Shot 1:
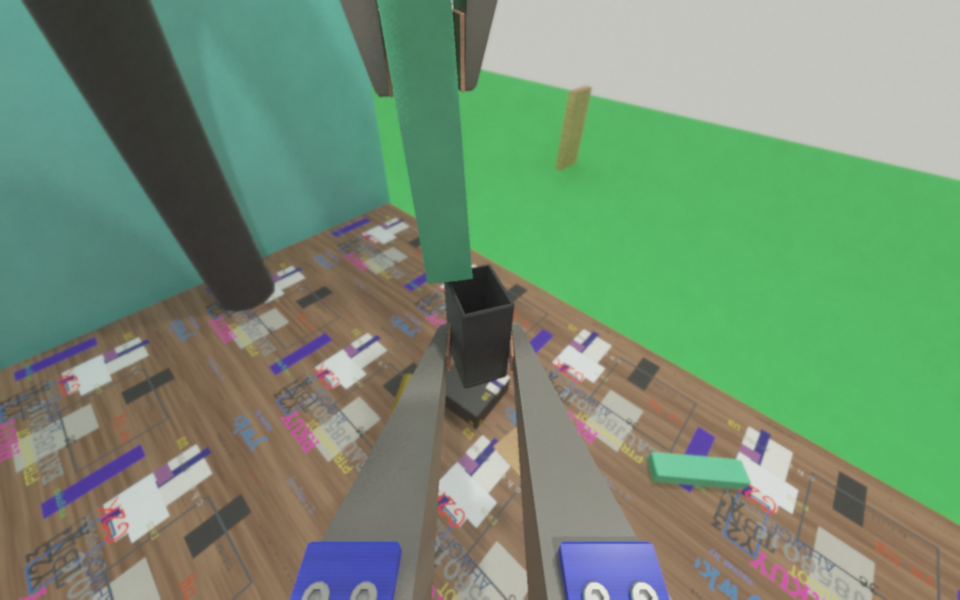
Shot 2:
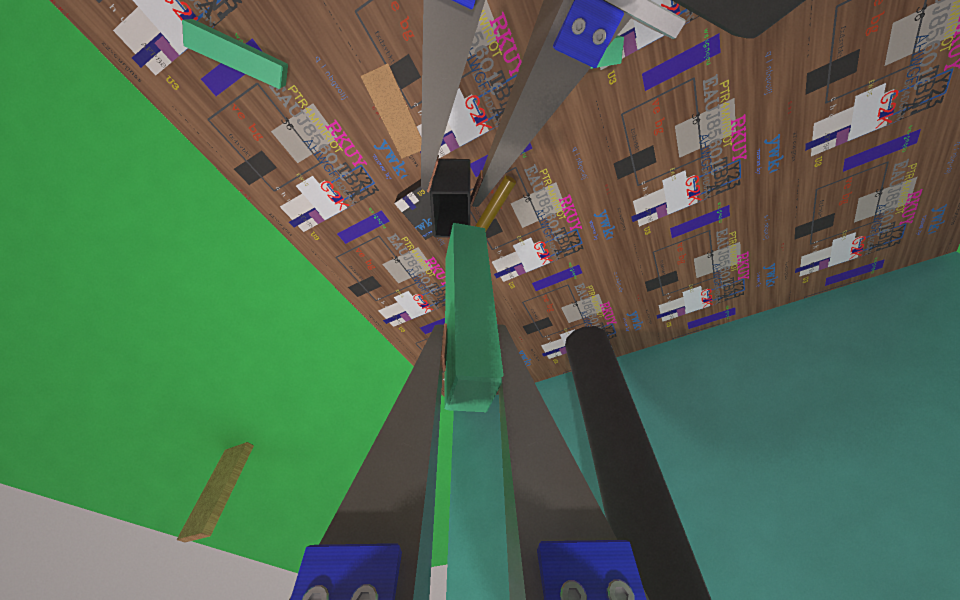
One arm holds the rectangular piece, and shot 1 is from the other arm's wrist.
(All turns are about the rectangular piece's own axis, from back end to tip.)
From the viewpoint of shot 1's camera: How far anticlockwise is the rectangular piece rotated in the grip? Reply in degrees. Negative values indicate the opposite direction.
-12.2
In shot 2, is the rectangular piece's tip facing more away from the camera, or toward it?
away
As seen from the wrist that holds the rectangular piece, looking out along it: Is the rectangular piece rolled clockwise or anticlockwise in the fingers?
clockwise
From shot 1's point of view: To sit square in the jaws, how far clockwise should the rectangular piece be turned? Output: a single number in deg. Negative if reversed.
-12.2
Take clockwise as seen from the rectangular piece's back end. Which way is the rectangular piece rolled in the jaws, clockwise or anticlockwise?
clockwise
